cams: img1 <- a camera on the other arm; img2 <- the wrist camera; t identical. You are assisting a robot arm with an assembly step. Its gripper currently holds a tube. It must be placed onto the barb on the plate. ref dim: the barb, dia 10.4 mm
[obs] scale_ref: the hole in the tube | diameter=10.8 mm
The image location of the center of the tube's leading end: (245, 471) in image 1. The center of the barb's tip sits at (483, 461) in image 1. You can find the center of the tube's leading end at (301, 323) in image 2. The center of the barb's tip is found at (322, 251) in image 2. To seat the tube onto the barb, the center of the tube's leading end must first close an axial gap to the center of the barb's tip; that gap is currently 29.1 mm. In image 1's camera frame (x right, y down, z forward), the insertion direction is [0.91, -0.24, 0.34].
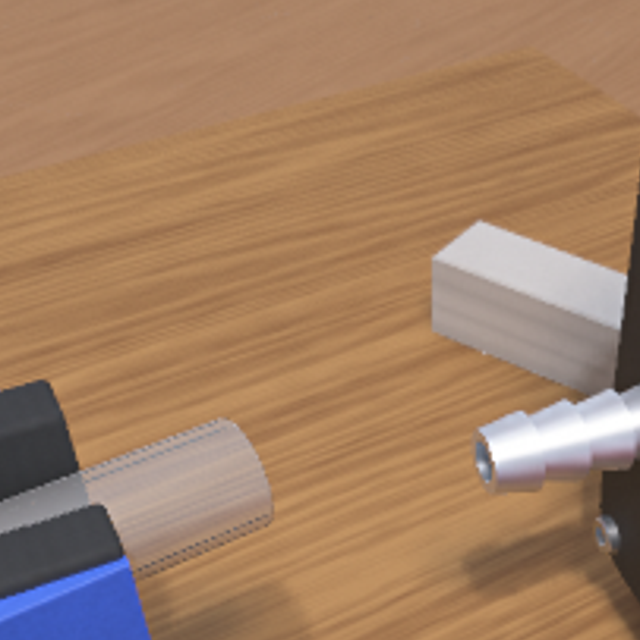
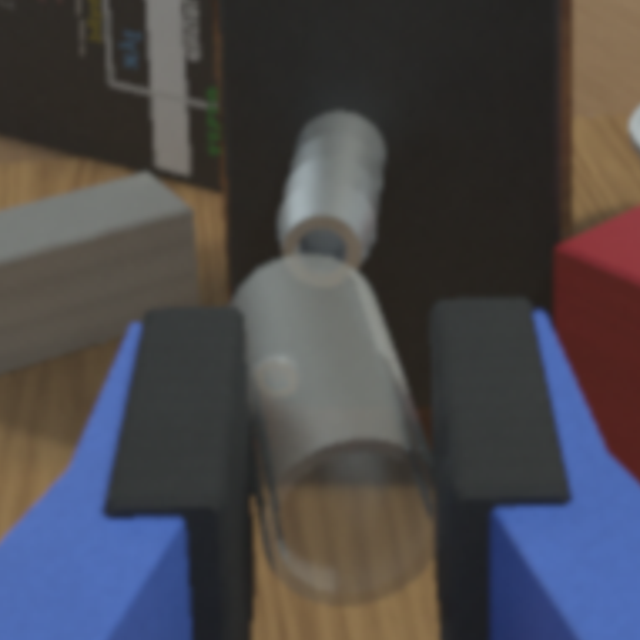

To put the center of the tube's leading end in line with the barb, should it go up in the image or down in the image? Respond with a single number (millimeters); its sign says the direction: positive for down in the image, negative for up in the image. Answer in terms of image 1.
+5
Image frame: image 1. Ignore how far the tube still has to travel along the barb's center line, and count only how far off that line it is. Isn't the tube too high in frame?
Yes
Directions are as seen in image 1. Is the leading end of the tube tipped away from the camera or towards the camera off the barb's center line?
Away
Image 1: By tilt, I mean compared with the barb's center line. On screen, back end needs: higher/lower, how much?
Higher, 9°
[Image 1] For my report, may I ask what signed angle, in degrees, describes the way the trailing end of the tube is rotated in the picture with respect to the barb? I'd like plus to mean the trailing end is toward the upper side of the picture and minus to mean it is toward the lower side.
-9°
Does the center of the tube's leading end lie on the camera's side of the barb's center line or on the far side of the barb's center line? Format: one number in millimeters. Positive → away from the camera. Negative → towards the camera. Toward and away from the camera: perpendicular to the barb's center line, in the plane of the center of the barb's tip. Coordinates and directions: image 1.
-6
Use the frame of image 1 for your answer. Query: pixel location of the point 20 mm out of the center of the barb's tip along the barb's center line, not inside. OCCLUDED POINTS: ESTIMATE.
(325, 500)
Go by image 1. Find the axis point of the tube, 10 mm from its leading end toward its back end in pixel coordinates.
(162, 505)
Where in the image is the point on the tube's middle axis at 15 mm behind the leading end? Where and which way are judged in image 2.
(327, 421)
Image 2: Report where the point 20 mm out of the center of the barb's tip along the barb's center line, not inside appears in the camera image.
(303, 352)
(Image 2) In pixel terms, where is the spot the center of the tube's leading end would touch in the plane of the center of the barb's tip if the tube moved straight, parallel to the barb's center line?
(329, 178)
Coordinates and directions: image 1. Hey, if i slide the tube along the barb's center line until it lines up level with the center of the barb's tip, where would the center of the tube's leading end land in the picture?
(489, 415)
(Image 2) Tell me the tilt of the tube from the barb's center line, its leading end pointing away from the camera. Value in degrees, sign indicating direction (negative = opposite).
+3
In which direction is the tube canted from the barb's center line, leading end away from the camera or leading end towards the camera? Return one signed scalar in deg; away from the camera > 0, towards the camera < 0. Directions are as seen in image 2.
+3
